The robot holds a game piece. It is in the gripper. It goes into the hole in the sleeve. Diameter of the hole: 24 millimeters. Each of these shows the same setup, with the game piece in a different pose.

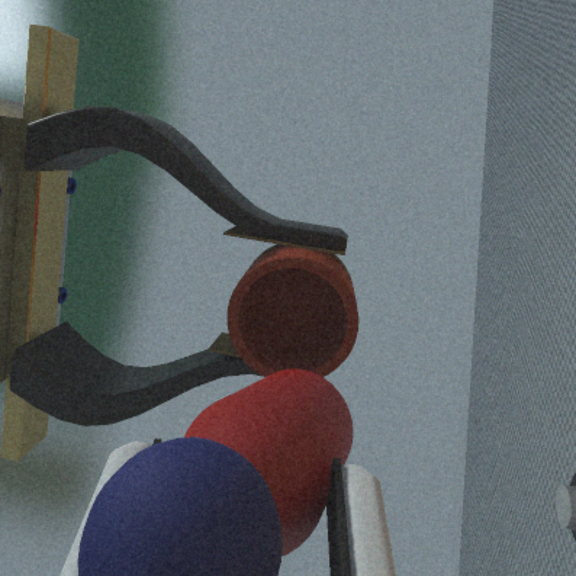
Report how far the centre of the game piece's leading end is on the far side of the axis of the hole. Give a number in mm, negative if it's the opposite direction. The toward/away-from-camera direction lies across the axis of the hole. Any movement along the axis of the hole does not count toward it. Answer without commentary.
+8

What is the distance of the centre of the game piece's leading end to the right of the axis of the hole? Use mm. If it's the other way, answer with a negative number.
+4

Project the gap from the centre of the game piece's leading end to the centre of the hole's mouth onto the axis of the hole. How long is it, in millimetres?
29 mm

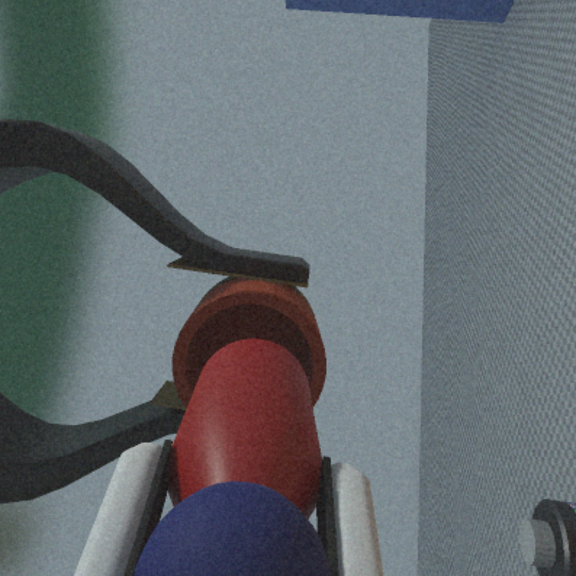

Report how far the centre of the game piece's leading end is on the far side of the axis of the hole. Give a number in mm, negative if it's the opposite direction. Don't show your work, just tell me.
+1

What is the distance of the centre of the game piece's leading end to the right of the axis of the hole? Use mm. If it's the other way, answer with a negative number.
+1

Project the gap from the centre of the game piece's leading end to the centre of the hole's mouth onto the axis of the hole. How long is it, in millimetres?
11 mm

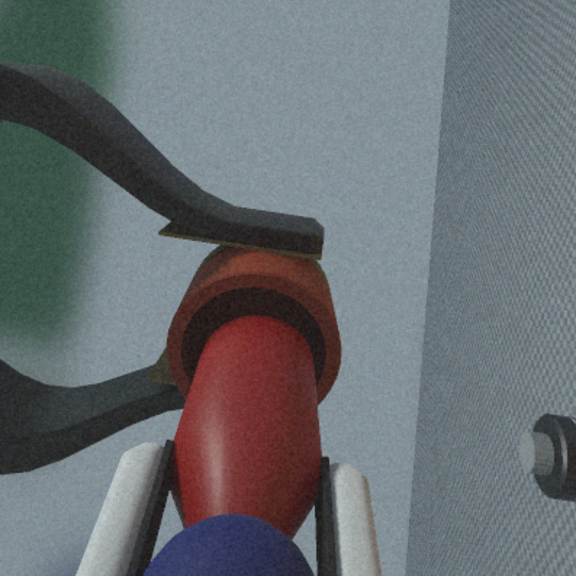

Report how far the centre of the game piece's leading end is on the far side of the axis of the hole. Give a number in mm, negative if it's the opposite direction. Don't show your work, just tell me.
+2

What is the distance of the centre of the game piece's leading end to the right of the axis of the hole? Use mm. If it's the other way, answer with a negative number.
+1

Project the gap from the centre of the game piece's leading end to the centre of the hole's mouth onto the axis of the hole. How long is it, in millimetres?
0 mm

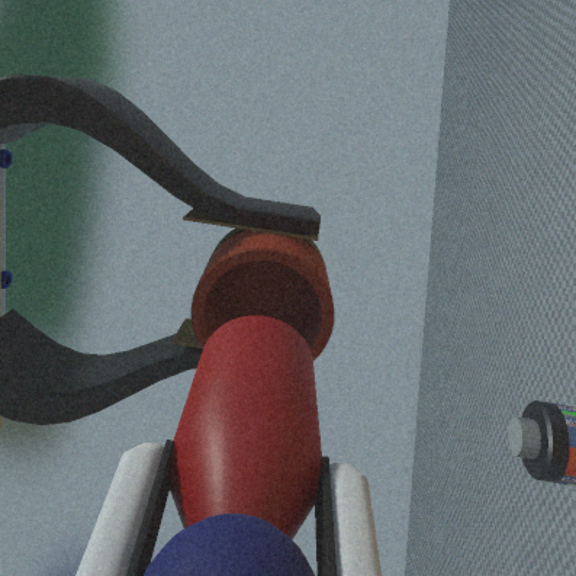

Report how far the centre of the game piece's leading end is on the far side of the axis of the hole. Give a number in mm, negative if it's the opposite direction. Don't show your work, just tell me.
0

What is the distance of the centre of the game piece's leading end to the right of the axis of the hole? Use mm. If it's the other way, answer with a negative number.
0

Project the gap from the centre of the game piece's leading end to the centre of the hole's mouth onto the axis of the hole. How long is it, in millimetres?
19 mm

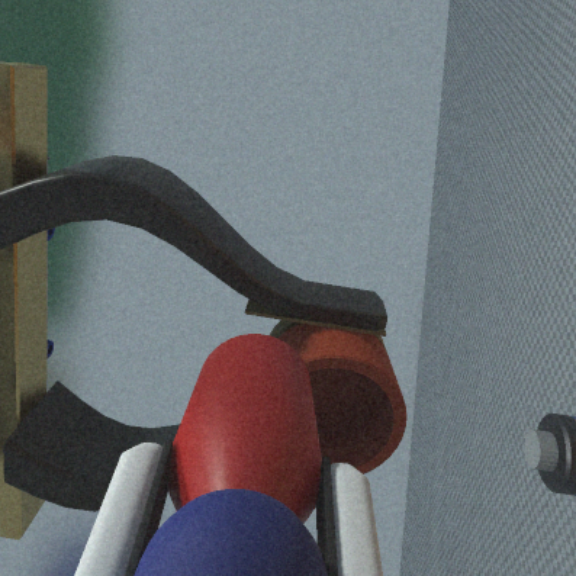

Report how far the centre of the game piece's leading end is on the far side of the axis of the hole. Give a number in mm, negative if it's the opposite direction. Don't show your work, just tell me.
-16

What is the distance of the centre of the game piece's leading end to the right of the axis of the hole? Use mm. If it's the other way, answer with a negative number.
-14

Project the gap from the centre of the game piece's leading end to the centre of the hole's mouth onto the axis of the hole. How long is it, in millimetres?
11 mm

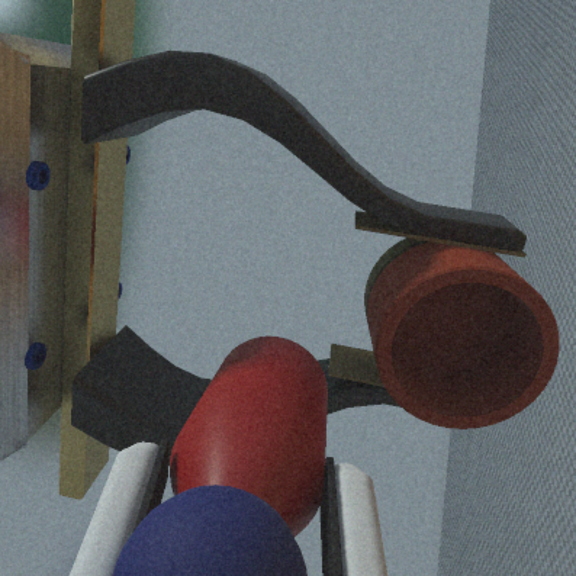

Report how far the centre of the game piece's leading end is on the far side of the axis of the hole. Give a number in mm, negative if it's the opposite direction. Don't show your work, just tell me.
+1

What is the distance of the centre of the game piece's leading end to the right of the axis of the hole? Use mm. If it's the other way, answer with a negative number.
-32

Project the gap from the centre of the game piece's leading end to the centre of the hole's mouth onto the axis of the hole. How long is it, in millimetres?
2 mm

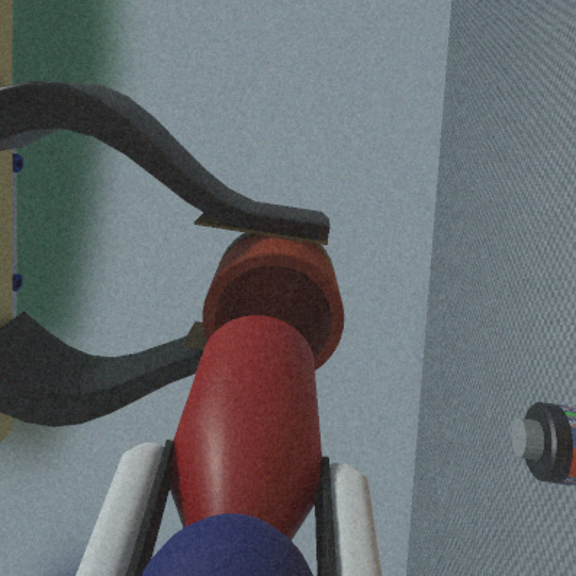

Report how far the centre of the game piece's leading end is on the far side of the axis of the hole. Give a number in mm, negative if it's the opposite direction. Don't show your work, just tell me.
-1

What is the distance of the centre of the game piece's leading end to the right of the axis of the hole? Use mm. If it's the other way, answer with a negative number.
-2

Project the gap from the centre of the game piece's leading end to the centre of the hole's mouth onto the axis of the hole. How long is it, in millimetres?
20 mm

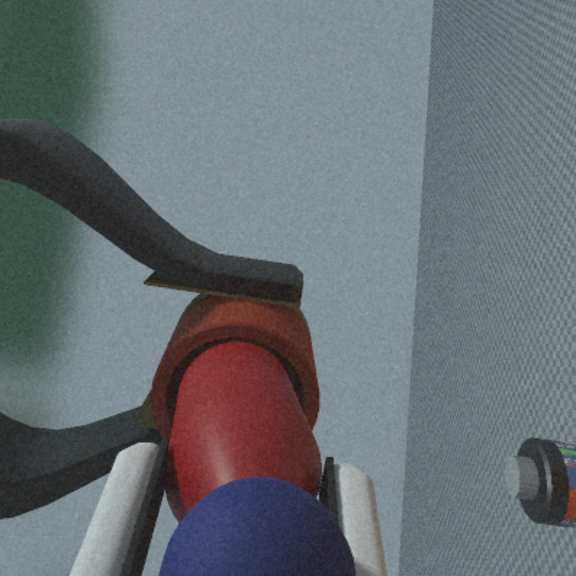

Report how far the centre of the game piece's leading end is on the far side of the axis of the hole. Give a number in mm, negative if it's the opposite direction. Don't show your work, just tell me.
-2

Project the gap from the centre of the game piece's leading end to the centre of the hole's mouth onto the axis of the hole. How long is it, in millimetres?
2 mm
